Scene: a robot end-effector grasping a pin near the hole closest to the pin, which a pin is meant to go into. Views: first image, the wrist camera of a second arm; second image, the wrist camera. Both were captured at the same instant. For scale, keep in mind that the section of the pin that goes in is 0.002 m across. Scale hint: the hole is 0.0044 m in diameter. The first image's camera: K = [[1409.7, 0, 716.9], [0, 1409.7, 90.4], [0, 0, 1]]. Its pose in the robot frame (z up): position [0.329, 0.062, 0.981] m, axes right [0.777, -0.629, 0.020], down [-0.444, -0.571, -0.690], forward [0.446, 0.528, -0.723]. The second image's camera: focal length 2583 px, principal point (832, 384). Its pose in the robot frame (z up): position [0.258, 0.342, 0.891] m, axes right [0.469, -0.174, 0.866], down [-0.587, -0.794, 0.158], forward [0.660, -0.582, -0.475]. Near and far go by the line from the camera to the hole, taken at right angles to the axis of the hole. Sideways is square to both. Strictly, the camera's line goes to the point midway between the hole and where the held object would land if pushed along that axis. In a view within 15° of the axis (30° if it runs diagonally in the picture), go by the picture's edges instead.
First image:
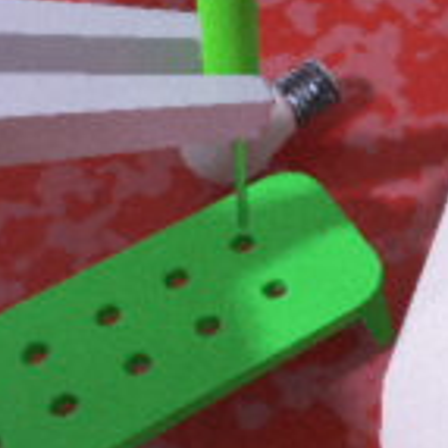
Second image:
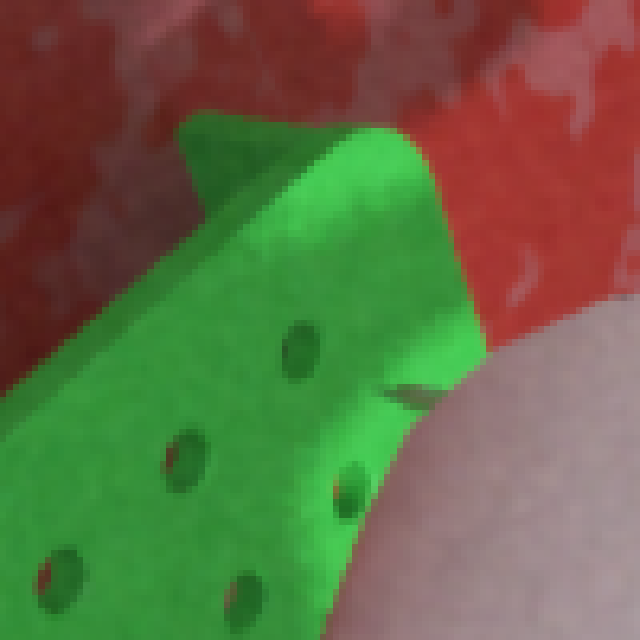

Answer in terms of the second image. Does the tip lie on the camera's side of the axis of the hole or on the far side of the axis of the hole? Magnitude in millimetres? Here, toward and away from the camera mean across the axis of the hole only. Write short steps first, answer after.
The second image: tip at (376, 389), hole at (304, 352)
The first image: tip at (243, 231), hole at (242, 242)
Let g be the gap along the axis, d the offset away from the second image's camera, and s the offset downward in the second image
s ≈ 1.6 mm
In the second image it looks 5.5 mm out along the axis: 0.77 g + 0.64 d = 5.5
In the first image it looks 1.7 mm out along the axis: 0.65 g - 0.4 d - 0.64 s = 1.7
Solving: g = 5.4 mm, d = 2.0 mm
Answer: far side, 2.0 mm
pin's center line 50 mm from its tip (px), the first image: (230, 43)
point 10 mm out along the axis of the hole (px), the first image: (230, 208)
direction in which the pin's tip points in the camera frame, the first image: [-0.20, 0.67, 0.72]
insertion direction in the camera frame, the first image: [-0.02, 0.69, 0.72]
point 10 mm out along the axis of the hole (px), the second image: (413, 374)
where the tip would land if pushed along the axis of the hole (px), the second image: (317, 378)
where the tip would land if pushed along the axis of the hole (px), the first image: (250, 250)
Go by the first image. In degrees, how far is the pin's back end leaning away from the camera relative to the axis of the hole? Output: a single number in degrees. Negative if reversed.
-5
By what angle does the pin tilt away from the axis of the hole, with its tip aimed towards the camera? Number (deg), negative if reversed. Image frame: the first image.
-5
